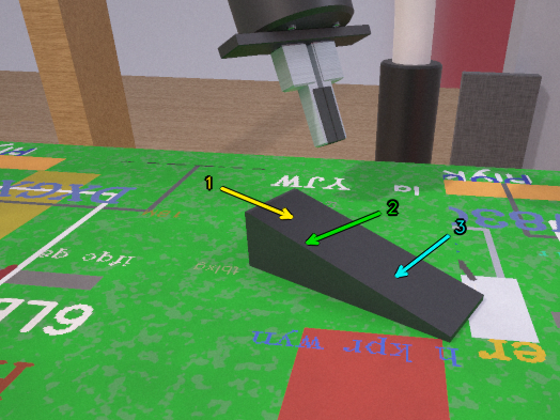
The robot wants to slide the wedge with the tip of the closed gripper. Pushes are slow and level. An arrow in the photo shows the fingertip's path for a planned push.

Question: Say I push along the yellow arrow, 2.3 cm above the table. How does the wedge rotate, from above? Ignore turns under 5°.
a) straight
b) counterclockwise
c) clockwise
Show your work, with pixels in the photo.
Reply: The push goes from (222, 188) to (290, 216).
In the photo, it goes mostly right.
The center of mass is at (335, 255). Projected to the push's height, it's at (335, 230).
The push's line passes through the center of mass.
Pushing right, through the center of mass, slides it with almost no turn.
Answer: a
